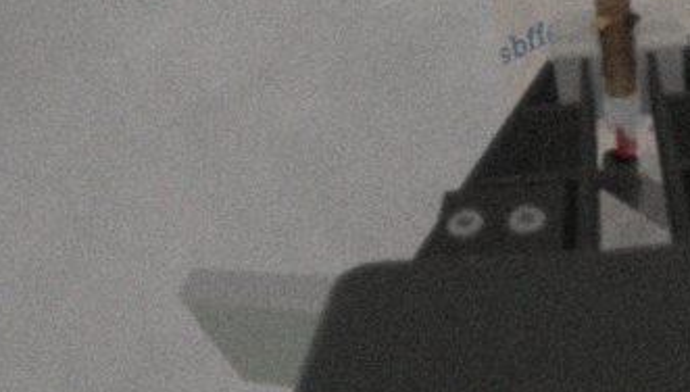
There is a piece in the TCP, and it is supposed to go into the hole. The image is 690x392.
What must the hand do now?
Swing the piece's rear end 10 degrees right, pivoting on its tip. Shift the piece 1 mm left and 1 mm toward the camera. Then slide it straight in.
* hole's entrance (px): (620, 157)
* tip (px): (627, 149)
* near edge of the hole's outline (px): (620, 164)
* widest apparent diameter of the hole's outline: 24 px
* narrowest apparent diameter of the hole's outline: 14 px
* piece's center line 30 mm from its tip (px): (616, 37)
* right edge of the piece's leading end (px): (637, 149)
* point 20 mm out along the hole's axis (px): (630, 85)
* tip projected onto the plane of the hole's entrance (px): (626, 155)
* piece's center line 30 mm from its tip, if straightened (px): (641, 36)
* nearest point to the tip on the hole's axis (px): (621, 151)
